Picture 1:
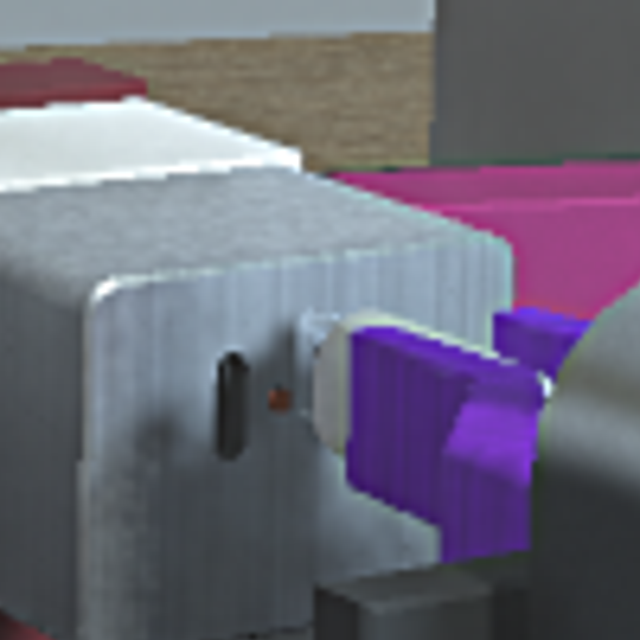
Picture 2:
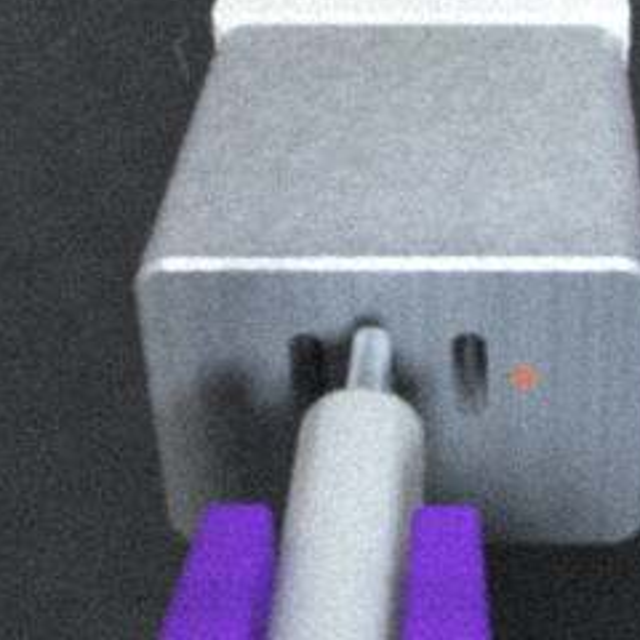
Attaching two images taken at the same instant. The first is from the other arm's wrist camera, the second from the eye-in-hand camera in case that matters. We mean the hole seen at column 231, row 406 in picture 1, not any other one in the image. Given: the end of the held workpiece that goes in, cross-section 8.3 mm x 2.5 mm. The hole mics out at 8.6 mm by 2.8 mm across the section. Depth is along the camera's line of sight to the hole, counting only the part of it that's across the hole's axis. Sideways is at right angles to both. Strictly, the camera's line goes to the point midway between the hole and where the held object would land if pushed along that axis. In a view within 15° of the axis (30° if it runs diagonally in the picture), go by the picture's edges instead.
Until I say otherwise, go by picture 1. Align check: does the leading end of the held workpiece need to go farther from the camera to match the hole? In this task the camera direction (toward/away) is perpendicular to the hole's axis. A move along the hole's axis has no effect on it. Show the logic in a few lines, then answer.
Picture 1: leading end at (309, 363), hole at (231, 406)
Picture 2: leading end at (373, 367), hole at (308, 375)
Let g be the gap along the axis, d the offset away from picture 1's camera, and s the offset downward in picture 1
s ≈ -5.3 mm
In picture 1 it looks 4.1 mm out along the axis: 0.56 g + 0.83 d + 0.01 s = 4.1
In picture 2 it looks 4.6 mm across the axis (right is positive): 0.97 d - 0.26 s = 4.6
Solving: g = 2.5 mm, d = 3.3 mm
Final answer: No
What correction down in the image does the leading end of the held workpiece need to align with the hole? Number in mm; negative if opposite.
+5.3
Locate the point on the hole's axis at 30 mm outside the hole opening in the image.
(449, 501)
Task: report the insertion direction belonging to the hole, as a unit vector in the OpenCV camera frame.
[-0.61, -0.13, 0.78]
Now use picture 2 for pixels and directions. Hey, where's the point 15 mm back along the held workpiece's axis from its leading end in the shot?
(352, 545)
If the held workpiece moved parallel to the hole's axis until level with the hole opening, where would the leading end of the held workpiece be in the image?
(376, 342)
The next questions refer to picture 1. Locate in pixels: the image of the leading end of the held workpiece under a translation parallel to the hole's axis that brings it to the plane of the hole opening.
(292, 356)
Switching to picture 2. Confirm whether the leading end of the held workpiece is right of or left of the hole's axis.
Right
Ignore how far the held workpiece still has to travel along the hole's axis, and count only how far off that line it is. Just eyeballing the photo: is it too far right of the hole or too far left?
It's too far right.
